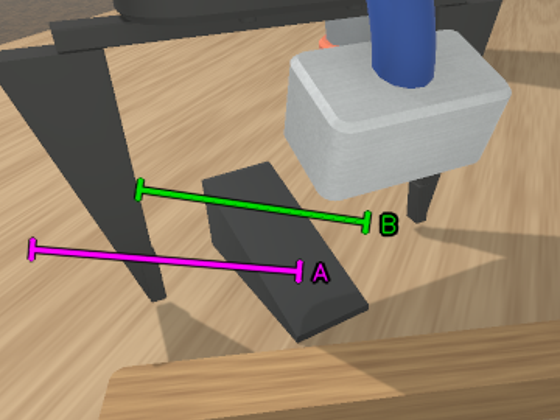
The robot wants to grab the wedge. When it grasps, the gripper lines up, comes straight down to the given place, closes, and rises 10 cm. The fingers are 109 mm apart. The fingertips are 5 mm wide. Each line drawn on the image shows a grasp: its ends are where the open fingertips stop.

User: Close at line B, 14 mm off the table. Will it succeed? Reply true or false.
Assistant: false
